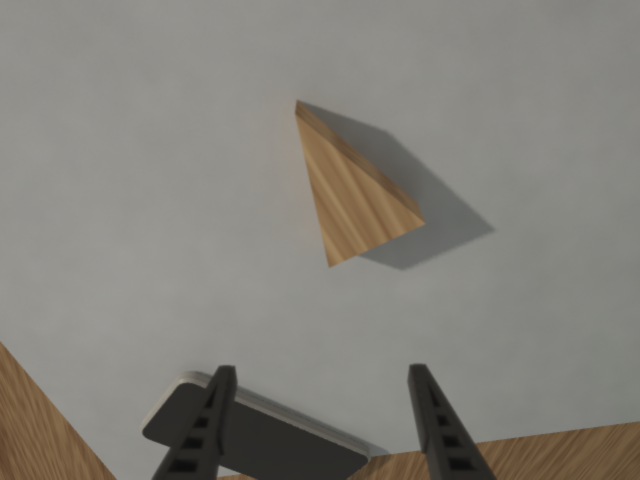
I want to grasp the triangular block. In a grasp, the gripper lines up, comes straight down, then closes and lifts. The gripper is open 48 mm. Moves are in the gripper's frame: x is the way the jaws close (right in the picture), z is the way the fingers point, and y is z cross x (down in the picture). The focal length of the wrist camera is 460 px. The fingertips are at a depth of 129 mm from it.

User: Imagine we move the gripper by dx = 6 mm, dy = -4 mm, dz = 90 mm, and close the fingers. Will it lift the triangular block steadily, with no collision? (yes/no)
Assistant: no

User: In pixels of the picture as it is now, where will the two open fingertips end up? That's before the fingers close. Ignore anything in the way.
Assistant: (280, 204) and (390, 203)
